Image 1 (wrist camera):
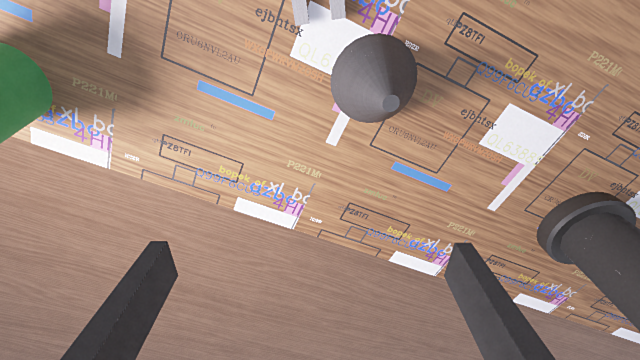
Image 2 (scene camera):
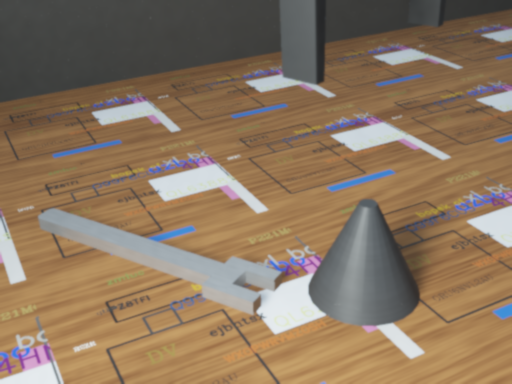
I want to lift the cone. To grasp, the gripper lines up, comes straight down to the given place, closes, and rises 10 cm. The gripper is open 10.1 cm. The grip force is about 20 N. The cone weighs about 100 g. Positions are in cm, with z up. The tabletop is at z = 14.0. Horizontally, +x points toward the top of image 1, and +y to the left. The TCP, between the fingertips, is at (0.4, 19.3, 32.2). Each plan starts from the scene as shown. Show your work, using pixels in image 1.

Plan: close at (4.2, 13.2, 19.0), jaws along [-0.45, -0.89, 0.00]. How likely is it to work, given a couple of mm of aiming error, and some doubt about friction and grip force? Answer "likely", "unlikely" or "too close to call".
Open fingertips: (337, 41) and (459, 110)
Their height above the table: 5.0 cm
Way in: clear.
The fingers overlap it by 1.3 cm from their tips.
They meet a corner or a slope.
That's too steep for friction to hold.
Answer: unlikely

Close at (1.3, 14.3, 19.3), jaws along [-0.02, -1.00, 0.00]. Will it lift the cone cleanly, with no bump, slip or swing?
Open fingertips: (313, 118) and (451, 120)
Their height above the table: 5.3 cm
Way in: clear.
The fingers overlap it by 1.1 cm from their tips.
They meet a corner or a slope.
That's too steep for friction to hold.
Answer: No.
